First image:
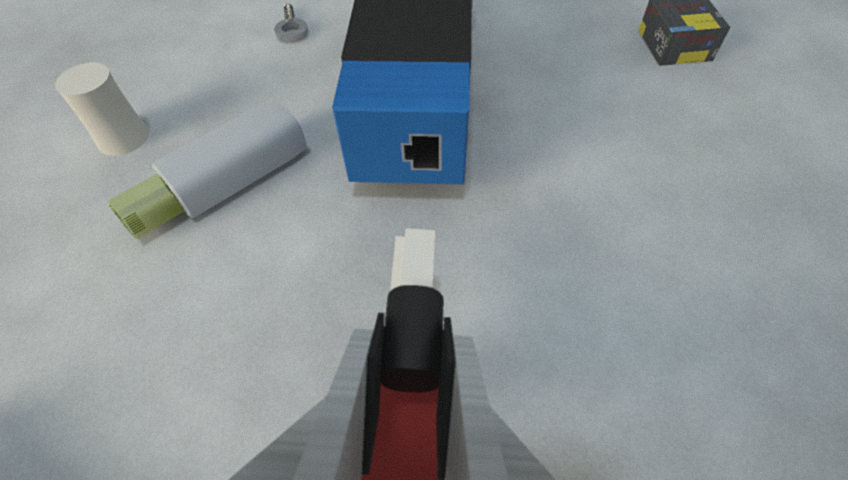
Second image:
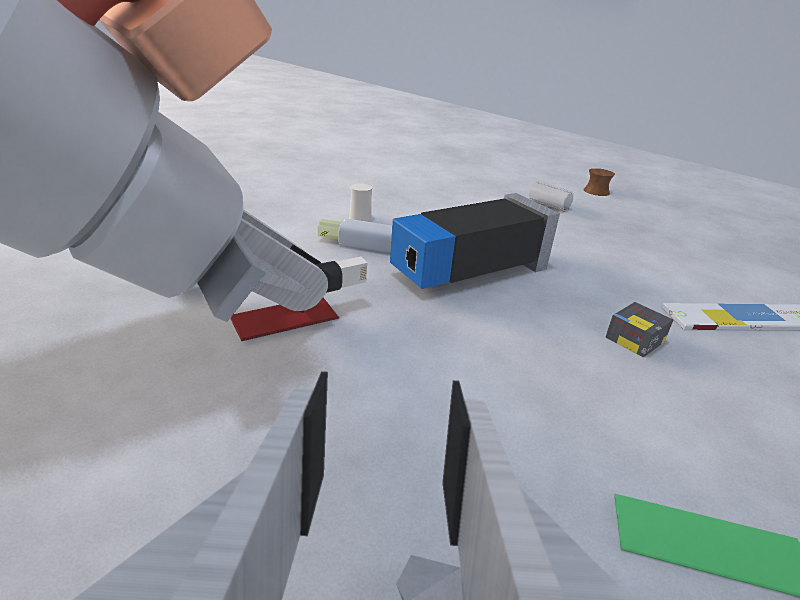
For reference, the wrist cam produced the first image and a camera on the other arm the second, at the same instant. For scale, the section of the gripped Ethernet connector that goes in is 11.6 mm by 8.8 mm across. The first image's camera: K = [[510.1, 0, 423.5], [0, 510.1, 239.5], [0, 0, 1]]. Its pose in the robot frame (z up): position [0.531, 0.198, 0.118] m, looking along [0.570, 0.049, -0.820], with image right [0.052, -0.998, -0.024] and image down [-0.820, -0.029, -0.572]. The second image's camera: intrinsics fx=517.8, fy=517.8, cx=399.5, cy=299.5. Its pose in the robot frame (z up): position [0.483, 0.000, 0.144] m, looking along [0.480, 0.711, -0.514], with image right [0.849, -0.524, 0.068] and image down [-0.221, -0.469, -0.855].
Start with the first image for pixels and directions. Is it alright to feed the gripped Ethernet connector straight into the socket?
No. Roll the gripped Ethernet connector 4° anticlockwise, as seen from its back end. Then slide it straight in.
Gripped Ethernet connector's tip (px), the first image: [419, 243]
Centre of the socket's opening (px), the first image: [425, 152]
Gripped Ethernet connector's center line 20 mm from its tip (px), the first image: [414, 321]
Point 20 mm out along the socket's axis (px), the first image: [421, 212]
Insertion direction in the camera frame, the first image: [0.05, -0.82, 0.57]
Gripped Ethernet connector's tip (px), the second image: [364, 269]
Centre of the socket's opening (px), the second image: [412, 259]
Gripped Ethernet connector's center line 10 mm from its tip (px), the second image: [346, 273]
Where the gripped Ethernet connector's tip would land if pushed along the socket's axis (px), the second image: [412, 258]
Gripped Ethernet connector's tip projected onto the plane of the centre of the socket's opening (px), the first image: [425, 152]
